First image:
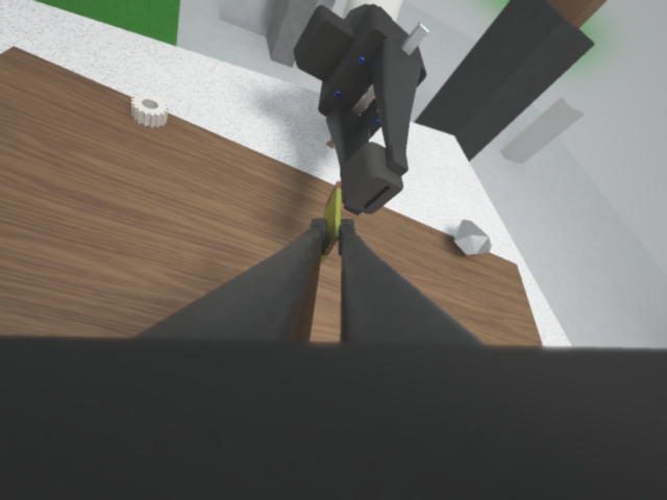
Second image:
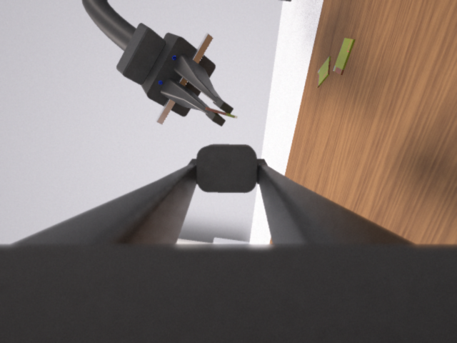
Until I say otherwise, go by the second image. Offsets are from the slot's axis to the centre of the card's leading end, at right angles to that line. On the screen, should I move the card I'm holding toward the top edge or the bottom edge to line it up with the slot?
bottom
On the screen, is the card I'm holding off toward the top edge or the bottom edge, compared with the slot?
top
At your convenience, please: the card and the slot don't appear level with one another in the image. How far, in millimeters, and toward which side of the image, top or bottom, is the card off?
Toward the top, 39.9 mm
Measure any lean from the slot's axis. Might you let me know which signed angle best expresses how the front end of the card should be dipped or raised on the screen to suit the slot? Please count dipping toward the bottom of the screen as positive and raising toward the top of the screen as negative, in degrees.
-4°
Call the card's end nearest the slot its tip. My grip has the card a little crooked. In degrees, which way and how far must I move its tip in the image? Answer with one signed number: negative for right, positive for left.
-3°
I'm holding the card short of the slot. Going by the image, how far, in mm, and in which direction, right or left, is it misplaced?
8.3 mm, left
